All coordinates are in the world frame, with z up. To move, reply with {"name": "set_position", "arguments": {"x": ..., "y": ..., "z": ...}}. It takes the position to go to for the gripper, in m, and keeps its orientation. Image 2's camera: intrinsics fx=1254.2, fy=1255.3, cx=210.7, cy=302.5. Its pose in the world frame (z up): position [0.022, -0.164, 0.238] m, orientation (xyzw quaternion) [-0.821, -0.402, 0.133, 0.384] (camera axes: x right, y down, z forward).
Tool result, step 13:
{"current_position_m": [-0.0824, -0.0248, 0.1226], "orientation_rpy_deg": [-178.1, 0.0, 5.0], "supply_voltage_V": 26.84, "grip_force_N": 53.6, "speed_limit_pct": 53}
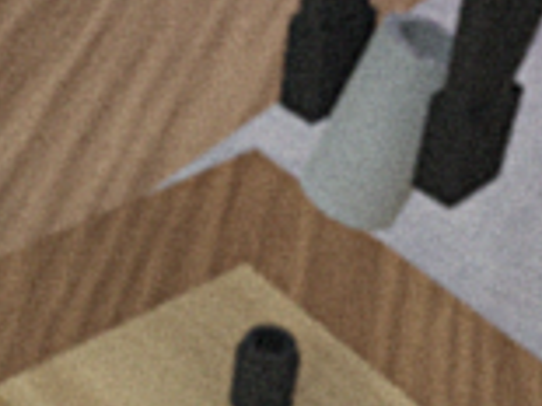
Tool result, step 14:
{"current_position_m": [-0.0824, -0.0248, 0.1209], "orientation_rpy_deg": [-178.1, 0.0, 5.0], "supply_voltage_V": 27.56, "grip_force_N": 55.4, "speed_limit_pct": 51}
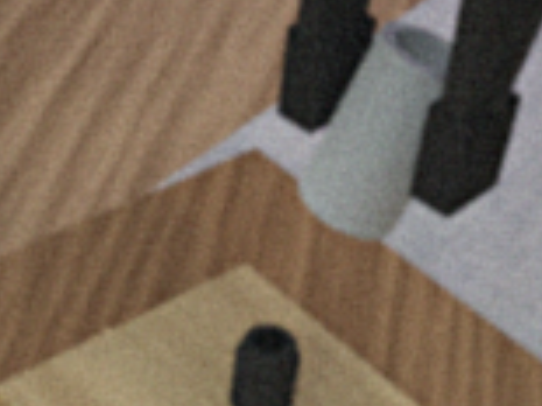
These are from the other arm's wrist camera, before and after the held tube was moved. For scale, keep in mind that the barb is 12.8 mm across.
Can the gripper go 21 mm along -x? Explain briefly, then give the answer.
Now at [-0.0824, -0.0248, 0.1209]
Move by [-0.0210, 0.0000, 0.0000]
x: -0.0824 - 0.0210 = -0.1034
y: -0.0248 + 0.0000 = -0.0248
z: 0.1209 + 0.0000 = 0.1209
So: {"name": "set_position", "arguments": {"x": -0.1034, "y": -0.0248, "z": 0.1209}}

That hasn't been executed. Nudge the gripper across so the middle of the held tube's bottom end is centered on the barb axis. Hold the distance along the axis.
{"name": "set_position", "arguments": {"x": -0.0874, "y": -0.0324, "z": 0.1209}}

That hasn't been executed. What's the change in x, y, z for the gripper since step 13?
[0.0000, 0.0000, -0.0017]
